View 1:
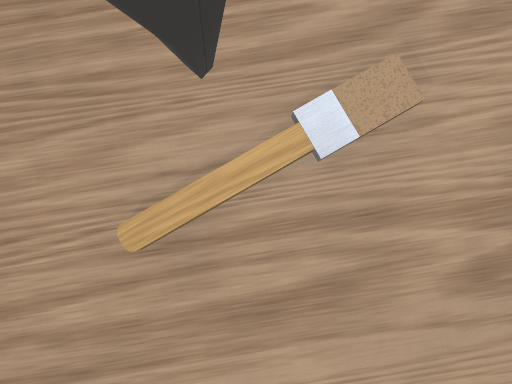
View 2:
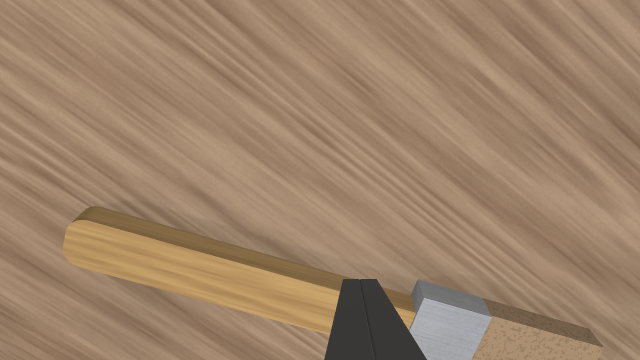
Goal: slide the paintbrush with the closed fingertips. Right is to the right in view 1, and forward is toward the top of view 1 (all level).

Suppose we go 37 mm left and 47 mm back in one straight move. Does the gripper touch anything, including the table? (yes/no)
no
